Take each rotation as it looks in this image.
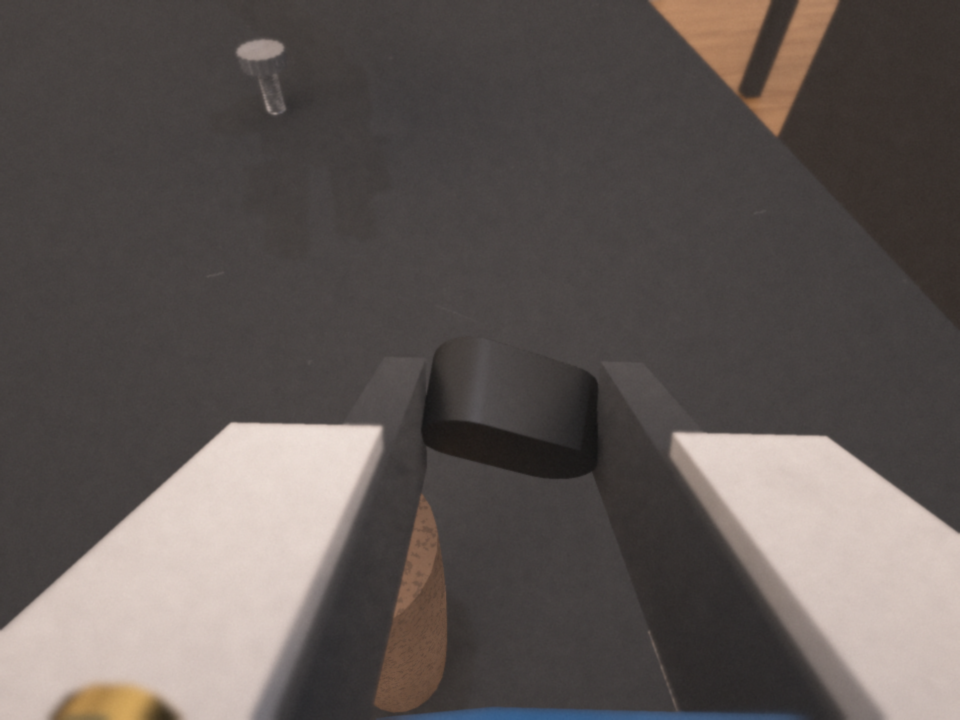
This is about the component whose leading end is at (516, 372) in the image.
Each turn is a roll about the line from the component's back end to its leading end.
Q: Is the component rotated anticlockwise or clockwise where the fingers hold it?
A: clockwise

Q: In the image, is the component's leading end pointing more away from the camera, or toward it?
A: away
